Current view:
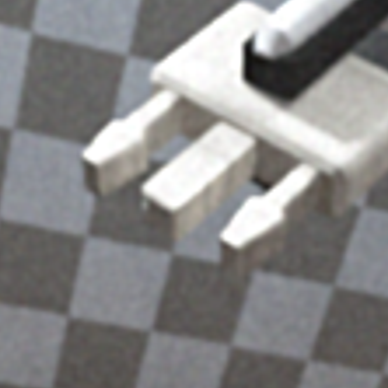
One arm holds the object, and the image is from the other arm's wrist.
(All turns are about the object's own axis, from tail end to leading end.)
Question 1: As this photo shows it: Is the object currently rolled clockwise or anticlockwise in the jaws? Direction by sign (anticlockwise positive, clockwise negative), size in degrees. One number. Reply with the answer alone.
-5
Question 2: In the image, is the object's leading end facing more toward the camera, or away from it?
toward
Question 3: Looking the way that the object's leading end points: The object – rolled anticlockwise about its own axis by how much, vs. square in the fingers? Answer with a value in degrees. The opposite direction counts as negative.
5
